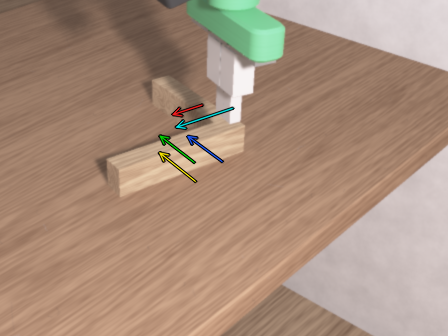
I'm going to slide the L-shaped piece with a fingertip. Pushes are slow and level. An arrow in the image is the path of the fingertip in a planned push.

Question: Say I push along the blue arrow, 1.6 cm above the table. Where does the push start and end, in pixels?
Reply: From (222, 161) to (188, 136)

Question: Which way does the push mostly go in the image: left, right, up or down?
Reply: left

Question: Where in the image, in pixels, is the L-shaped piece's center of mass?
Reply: (183, 134)

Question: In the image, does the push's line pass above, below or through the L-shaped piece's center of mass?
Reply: Through it

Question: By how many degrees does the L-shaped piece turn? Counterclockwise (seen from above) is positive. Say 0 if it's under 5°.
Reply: 0
